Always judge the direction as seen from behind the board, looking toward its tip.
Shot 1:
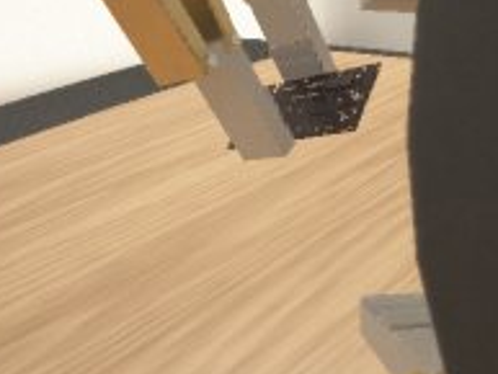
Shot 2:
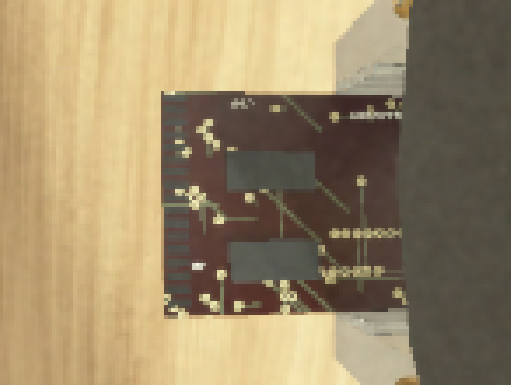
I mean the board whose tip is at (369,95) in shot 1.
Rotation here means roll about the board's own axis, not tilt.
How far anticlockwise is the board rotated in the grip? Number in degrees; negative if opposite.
-13
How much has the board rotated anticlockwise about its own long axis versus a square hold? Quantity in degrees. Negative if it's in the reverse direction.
-13
